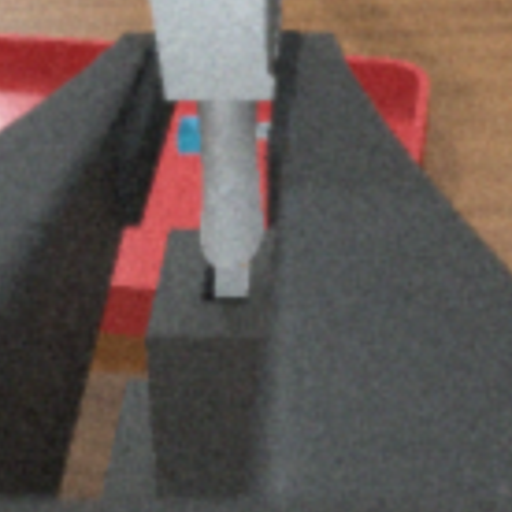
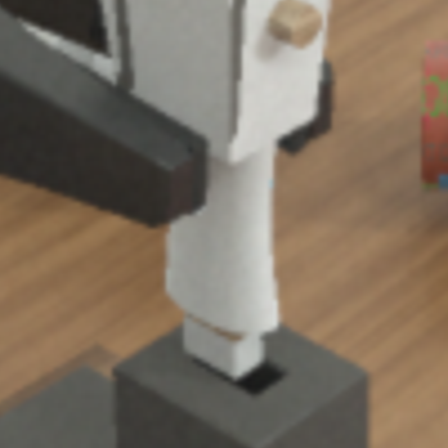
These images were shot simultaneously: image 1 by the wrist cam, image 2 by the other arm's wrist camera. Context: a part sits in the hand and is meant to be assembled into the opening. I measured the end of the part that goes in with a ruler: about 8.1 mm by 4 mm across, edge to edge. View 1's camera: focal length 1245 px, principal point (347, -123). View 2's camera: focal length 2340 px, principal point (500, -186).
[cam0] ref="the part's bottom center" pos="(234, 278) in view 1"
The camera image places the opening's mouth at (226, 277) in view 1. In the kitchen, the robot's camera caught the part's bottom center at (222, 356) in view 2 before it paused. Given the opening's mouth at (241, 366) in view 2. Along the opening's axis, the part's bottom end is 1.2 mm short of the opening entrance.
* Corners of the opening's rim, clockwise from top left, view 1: (210, 255), (248, 255), (242, 300), (203, 300)
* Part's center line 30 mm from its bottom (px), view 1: (226, 76)
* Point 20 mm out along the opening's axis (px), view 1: (220, 147)
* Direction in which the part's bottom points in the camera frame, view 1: [0.00, 0.94, 0.35]
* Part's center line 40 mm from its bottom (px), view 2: (215, 43)
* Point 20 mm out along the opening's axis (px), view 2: (238, 215)
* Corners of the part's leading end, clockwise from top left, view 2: (186, 350), (210, 335), (259, 362), (235, 378)
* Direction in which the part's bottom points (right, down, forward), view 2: [-0.03, 0.91, 0.40]
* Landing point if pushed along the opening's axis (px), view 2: (223, 365)
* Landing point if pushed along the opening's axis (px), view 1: (234, 285)
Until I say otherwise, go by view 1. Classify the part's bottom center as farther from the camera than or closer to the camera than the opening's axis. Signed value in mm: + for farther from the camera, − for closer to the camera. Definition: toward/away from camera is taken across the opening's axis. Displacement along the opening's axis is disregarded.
-1.8
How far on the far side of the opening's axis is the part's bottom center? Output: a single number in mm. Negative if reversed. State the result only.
-1.8
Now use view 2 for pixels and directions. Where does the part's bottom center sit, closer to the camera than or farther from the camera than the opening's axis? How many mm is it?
Farther, 0.3 mm
